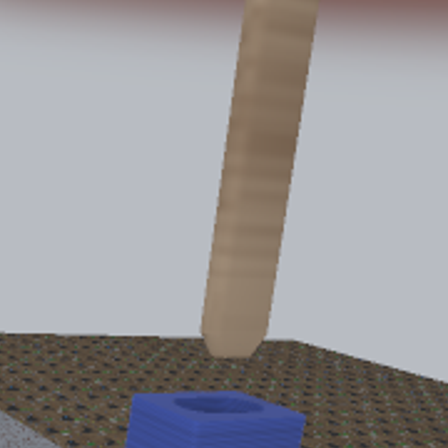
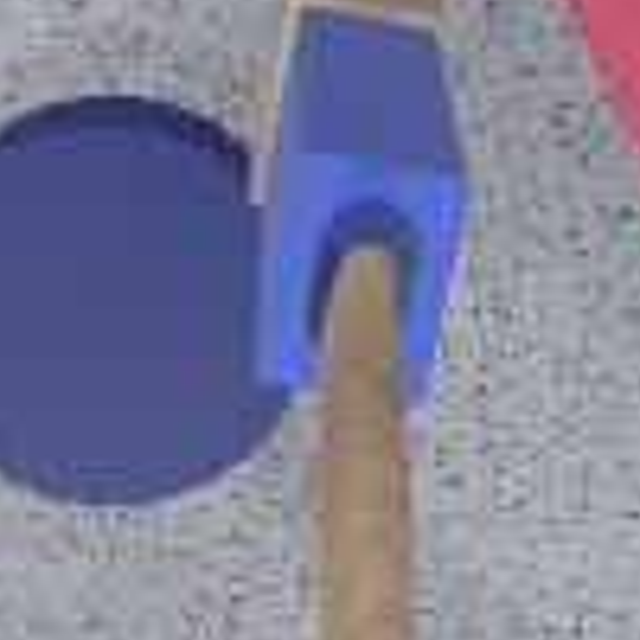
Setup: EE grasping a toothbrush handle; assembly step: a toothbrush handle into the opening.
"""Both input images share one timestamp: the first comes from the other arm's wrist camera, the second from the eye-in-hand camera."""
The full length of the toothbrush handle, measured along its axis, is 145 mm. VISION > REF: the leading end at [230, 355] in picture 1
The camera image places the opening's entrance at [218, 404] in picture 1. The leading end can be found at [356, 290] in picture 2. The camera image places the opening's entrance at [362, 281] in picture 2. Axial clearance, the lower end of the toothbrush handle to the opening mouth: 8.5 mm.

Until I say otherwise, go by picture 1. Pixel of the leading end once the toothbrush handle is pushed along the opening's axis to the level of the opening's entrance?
[222, 402]
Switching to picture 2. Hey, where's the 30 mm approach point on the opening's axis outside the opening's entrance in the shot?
[370, 391]
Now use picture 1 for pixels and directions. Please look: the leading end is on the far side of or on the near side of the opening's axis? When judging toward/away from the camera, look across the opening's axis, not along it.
Far side
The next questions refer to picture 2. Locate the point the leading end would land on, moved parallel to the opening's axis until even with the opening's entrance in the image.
[354, 262]
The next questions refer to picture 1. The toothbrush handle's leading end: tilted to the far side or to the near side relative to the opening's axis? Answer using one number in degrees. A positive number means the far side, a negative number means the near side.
1
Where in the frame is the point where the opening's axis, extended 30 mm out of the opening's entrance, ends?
[249, 230]
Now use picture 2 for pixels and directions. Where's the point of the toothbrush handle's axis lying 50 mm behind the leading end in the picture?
[363, 514]
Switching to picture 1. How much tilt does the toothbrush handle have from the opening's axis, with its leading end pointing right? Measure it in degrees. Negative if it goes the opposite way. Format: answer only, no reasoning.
1
